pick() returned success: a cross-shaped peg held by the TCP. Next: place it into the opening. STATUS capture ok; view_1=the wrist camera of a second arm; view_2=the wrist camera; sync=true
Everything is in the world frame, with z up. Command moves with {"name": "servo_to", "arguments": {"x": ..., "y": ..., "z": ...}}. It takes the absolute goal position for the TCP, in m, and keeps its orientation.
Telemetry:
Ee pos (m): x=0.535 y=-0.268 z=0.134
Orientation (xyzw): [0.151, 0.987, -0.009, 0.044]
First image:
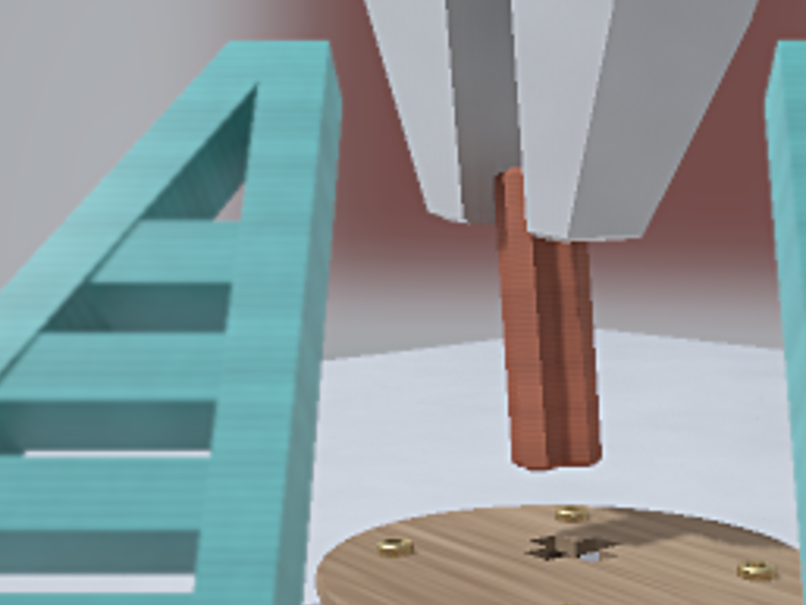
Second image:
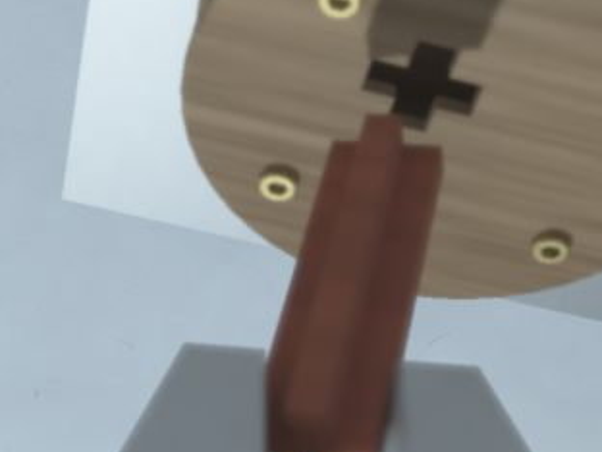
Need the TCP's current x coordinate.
0.535
